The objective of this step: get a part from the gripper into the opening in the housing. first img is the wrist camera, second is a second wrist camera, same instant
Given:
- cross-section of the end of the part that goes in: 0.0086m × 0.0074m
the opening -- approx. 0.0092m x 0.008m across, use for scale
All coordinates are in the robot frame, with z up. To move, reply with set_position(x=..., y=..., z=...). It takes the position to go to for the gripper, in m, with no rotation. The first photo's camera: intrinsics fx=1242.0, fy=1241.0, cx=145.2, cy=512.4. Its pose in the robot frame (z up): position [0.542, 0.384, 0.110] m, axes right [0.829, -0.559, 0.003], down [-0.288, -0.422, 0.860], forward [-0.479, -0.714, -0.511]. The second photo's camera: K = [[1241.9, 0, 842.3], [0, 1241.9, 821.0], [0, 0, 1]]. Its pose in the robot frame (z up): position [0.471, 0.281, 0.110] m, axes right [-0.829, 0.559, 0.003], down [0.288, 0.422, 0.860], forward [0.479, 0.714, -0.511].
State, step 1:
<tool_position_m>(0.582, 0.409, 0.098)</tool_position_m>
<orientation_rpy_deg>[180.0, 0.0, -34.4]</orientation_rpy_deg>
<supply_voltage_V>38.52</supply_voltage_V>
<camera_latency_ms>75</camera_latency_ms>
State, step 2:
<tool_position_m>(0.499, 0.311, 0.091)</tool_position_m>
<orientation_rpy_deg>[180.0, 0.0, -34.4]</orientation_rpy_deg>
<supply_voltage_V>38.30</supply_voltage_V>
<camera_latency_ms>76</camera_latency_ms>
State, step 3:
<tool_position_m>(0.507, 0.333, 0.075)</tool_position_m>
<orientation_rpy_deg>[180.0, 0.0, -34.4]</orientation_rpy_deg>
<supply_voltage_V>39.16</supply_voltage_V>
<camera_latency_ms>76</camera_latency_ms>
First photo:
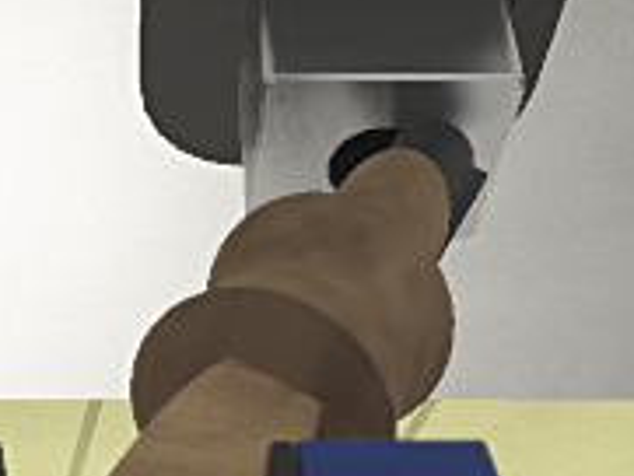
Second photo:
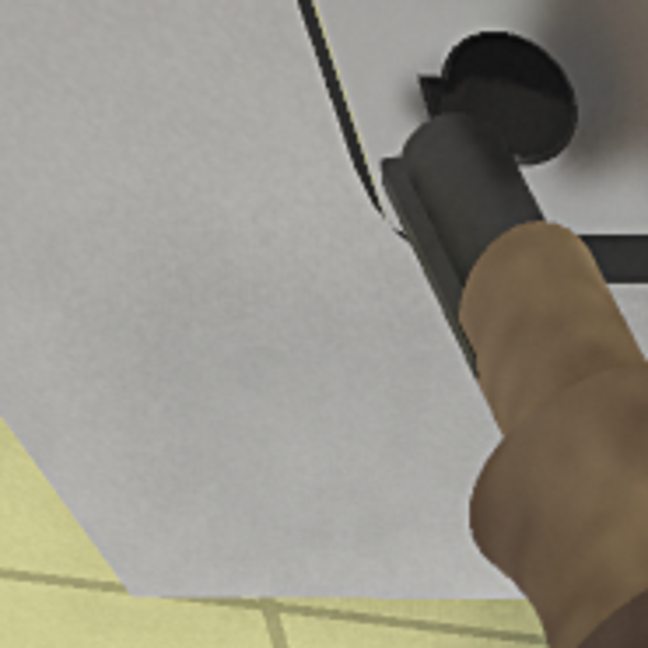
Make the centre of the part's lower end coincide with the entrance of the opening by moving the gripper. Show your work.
Now at (0.507, 0.333, 0.075)
Move by (-0.005, 0.000, -0.002)
x: 0.507 - 0.005 = 0.502
y: 0.333 + 0.000 = 0.333
z: 0.075 - 0.002 = 0.073
=> set_position(x=0.502, y=0.333, z=0.073)

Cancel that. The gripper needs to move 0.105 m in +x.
set_position(x=0.612, y=0.333, z=0.075)

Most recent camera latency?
76 ms

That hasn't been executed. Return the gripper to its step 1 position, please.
set_position(x=0.582, y=0.409, z=0.098)
